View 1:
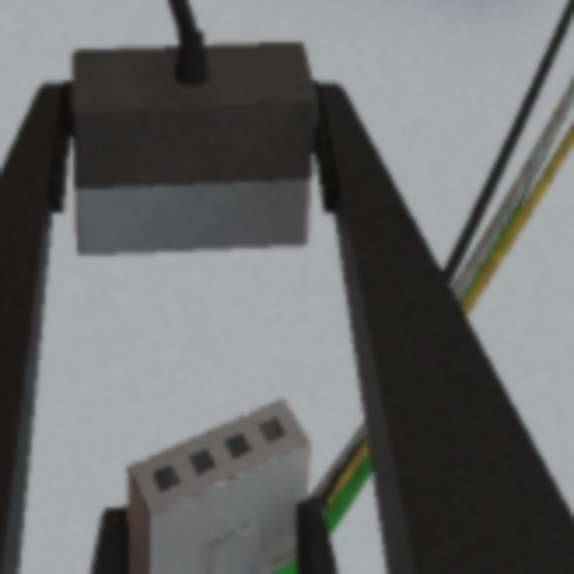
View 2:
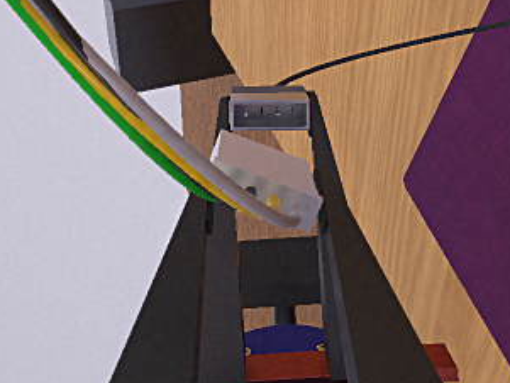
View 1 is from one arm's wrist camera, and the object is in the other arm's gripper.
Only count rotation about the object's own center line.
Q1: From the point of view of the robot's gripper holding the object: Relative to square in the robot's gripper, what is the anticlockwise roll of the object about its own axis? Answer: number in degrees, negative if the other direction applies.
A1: -22

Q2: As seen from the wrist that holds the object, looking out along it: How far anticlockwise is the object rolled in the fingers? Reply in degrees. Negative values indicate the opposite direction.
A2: -22

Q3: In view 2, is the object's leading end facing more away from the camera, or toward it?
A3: away
